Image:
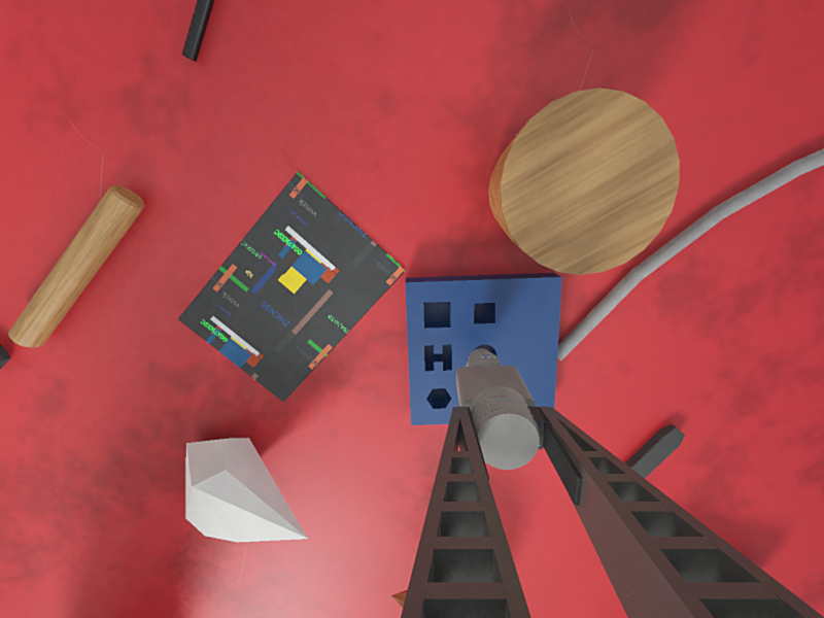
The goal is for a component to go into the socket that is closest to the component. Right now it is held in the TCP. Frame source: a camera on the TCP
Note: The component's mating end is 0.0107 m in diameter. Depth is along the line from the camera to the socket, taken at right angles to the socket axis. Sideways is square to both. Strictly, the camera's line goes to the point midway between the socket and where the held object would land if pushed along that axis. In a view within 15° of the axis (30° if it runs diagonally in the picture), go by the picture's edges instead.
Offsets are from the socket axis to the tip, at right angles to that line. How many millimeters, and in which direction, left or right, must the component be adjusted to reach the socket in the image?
2.1 mm, right

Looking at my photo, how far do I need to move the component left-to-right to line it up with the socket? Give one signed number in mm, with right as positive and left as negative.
+2.1 mm

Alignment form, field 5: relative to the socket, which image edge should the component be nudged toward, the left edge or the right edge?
Right edge

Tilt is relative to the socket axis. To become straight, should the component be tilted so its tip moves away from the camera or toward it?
It should be tilted so its tip moves toward the camera.

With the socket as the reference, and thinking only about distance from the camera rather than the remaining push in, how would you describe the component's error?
Closer to the camera than the target

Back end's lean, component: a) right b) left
b
